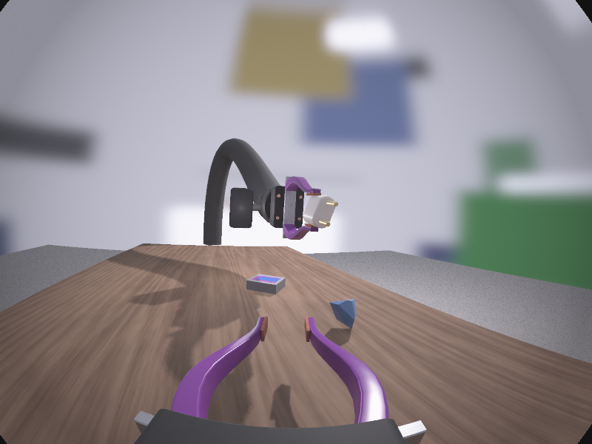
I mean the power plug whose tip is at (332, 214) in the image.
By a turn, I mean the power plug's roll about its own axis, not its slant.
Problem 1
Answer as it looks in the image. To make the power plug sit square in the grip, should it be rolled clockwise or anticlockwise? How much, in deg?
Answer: 19 degrees anticlockwise

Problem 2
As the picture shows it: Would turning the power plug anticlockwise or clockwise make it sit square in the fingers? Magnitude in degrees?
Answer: 19 degrees anticlockwise

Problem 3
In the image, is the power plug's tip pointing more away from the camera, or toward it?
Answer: toward

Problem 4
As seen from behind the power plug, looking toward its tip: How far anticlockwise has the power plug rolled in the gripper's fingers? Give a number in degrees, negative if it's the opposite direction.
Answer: 19
